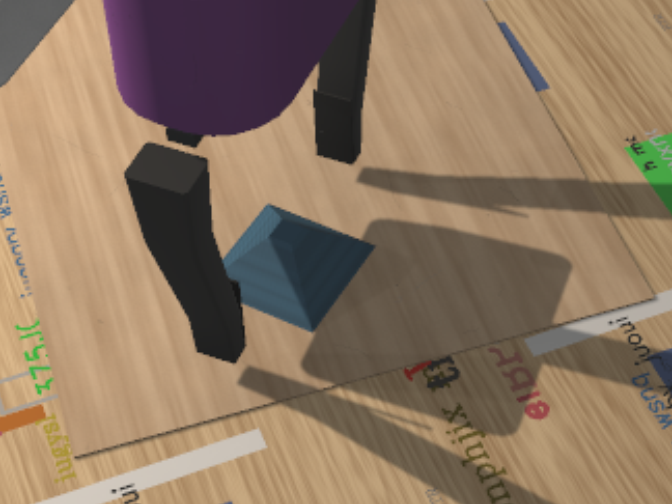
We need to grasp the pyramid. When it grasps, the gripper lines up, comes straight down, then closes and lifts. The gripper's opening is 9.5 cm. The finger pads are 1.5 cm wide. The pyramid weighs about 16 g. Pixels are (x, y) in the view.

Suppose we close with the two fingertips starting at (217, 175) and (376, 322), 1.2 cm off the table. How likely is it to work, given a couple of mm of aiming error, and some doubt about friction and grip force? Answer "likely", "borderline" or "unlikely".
unlikely
